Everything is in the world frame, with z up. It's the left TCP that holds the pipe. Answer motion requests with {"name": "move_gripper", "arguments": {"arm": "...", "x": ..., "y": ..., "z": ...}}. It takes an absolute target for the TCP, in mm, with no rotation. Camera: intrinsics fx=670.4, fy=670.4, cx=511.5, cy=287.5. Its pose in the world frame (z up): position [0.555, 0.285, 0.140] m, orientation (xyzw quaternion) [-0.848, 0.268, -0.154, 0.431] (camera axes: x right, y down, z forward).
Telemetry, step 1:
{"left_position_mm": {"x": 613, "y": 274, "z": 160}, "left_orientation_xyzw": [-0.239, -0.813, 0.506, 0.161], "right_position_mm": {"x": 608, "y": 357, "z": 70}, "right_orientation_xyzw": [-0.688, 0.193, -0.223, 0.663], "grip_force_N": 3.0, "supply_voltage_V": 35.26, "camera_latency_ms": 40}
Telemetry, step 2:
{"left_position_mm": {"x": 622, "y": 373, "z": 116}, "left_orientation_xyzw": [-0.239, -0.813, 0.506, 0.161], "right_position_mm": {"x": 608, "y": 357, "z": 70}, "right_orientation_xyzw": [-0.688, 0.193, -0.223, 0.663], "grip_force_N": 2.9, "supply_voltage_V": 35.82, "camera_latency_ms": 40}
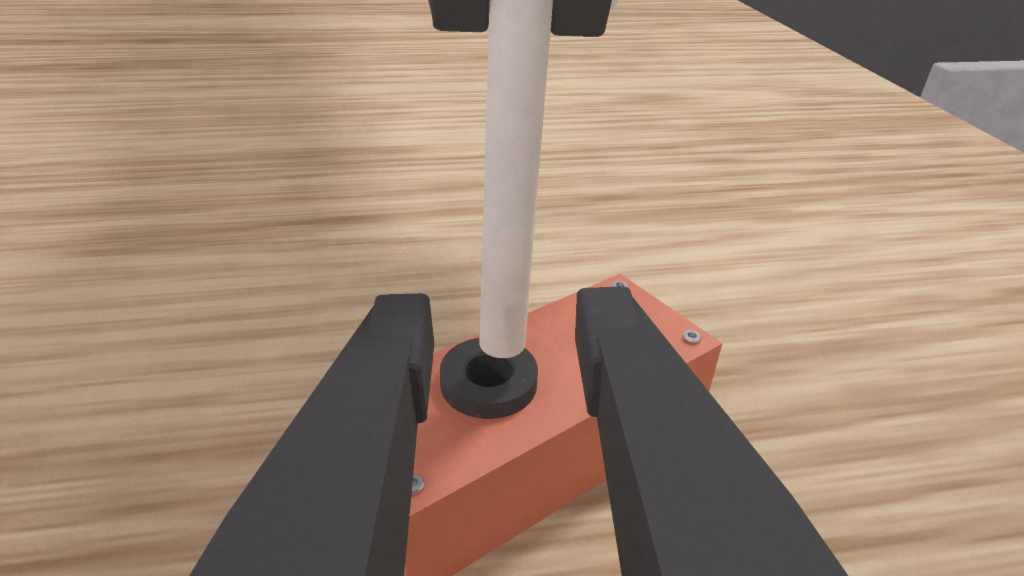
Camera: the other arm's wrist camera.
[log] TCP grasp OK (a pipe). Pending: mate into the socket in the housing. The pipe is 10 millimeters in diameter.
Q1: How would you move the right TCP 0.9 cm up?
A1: {"name": "move_gripper", "arguments": {"arm": "right", "x": 608, "y": 357, "z": 79}}

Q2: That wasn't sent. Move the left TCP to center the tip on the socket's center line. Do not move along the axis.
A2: {"name": "move_gripper", "arguments": {"arm": "left", "x": 620, "y": 375, "z": 116}}
